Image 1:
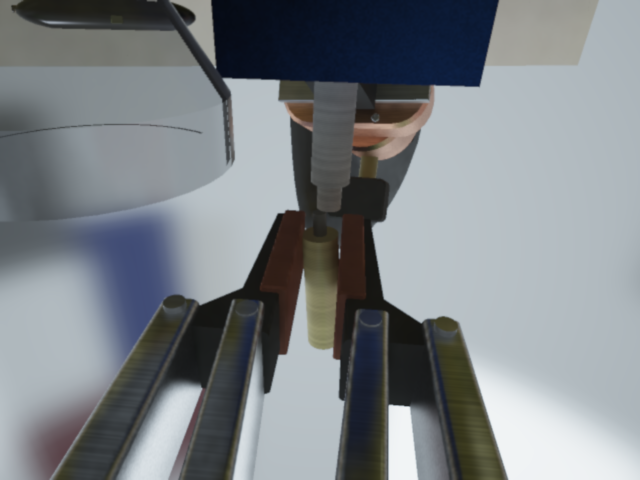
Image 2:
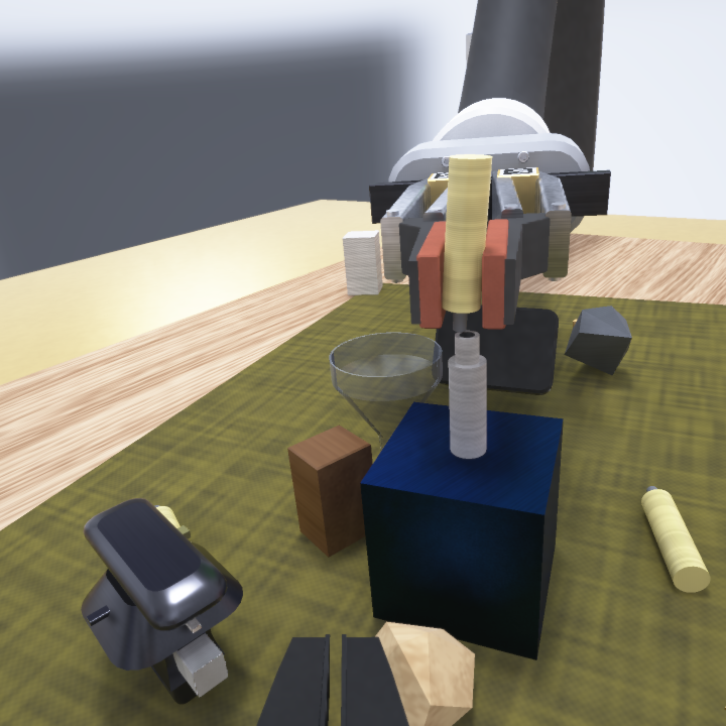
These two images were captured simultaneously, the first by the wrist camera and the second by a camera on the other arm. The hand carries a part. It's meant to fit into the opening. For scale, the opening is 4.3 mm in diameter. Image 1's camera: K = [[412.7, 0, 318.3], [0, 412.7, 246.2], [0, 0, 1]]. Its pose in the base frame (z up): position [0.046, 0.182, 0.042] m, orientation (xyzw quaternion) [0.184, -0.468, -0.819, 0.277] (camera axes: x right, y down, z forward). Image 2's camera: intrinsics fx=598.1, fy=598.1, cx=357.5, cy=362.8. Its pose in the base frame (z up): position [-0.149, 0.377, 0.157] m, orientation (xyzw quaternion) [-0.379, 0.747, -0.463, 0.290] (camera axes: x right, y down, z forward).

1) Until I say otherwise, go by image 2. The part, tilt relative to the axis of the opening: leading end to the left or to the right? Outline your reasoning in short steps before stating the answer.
Leading end at [459, 329]
30 mm back along its center line: [466, 227]
If it were straight, that would be at [457, 227]
The difference has a component of 8.2 px to the right
At about 3.71 px/mm, that's 8.2 / 3.71 = 2.2 mm
Its rear end leans asin(2.2 / 30) = 4° that way, so its leading end points to the left
=> Left

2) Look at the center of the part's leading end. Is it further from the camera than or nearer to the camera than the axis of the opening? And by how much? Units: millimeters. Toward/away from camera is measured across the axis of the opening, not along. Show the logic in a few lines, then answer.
Leading end at [459, 329], opening at [467, 334]
Gap along the axis ≈ 0.3 mm
Pushed straight in, it lands at [459, 330]
Its miss has a component of 4.5 px further from the camera
Scale that way ≈ 1.26 px/mm
Offset = 4.5 / 1.26 = 3.6 mm
=> Further, 3.6 mm

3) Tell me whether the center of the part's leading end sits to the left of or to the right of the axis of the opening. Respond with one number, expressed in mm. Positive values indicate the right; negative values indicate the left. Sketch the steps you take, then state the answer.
Leading end at [459, 329], opening at [467, 334]
Gap along the axis ≈ 0.3 mm
Pushed straight in, it lands at [459, 330]
Its miss has a component of 7.6 px to the left
Scale that way ≈ 3.48 px/mm
Offset = 7.6 / 3.48 = 2.2 mm
=> -2.2

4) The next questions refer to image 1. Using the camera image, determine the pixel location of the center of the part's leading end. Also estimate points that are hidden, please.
[319, 212]

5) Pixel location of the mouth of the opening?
[328, 207]

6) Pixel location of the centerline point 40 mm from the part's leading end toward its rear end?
[323, 319]

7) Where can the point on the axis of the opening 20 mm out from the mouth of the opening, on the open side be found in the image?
[325, 264]

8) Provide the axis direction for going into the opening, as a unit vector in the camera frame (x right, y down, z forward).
[0.04, -0.87, -0.50]

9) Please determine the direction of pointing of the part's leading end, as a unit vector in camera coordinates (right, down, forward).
[-0.03, -0.87, -0.49]

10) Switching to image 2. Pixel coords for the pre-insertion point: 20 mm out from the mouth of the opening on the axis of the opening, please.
[466, 267]

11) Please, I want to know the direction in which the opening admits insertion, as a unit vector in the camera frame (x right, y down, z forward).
[0.08, 0.91, 0.40]

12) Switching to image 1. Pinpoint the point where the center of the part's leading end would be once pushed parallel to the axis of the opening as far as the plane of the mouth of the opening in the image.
[319, 211]

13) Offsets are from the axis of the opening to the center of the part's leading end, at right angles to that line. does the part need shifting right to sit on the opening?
yes

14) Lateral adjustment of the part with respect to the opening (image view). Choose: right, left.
Right
